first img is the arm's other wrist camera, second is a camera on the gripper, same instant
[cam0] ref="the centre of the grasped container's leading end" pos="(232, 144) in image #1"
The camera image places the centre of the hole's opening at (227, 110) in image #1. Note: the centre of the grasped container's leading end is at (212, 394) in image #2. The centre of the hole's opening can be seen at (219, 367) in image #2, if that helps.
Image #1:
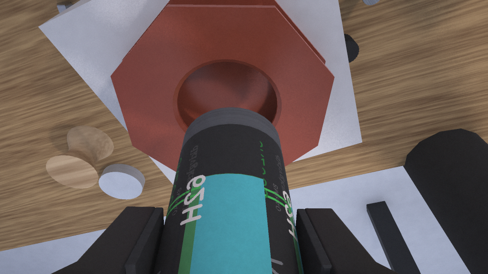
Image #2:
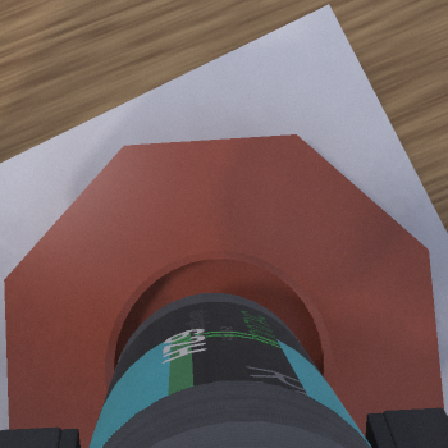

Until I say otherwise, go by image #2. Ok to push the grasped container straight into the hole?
Yes. It's lined up and straight, so slide it straight in.
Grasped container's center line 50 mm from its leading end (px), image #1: (229, 248)
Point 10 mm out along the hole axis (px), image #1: (227, 121)
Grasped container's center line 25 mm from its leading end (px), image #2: (218, 435)
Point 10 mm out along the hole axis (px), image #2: (221, 379)
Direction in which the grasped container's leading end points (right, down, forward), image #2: [-0.03, 0.12, 0.99]
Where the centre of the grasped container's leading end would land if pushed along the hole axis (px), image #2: (208, 364)
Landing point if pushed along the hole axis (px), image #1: (232, 111)
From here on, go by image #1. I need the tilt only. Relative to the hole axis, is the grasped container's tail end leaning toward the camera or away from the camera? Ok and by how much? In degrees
0°
